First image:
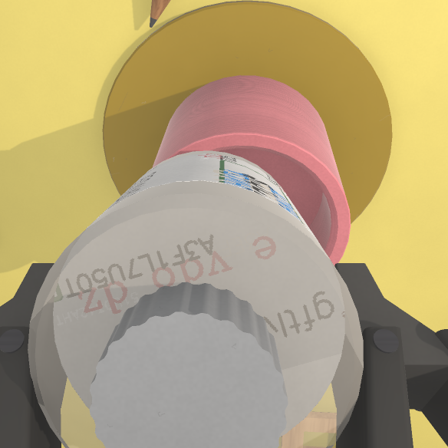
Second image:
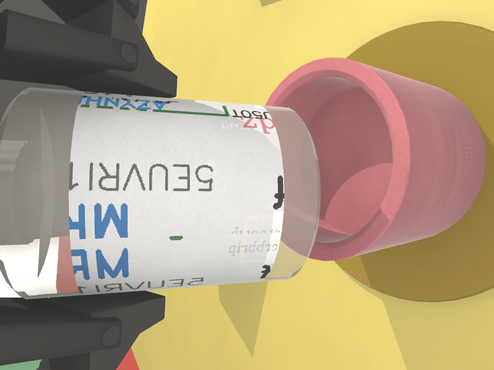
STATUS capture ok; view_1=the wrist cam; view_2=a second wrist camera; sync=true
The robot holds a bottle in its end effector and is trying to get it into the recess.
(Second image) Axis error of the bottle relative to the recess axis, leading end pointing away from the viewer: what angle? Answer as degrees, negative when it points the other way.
-21
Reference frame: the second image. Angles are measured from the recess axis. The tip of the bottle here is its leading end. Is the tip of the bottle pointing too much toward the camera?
Yes
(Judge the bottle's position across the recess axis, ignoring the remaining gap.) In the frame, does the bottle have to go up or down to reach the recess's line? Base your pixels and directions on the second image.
It has to go up in the frame.
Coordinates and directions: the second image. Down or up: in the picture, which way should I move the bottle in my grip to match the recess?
up
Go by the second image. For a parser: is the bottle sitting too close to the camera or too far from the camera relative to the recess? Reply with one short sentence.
It is too far from the camera.
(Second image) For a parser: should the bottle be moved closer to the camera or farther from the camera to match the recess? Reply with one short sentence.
It should be moved closer to the camera.
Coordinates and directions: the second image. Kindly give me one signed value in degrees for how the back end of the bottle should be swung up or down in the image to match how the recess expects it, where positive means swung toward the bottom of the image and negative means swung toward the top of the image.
+2°
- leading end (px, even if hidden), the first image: [206, 241]
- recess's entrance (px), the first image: [242, 229]
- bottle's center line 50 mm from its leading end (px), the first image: [199, 302]
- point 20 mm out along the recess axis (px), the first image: [240, 267]
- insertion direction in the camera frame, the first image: [0.10, -0.48, 0.87]
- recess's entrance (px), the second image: [311, 160]
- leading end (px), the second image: [282, 192]
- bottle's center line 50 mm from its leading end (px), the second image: [130, 192]
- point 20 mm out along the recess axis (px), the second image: [270, 160]
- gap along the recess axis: 11.9 mm
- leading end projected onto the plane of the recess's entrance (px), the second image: [306, 191]
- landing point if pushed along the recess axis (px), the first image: [209, 220]
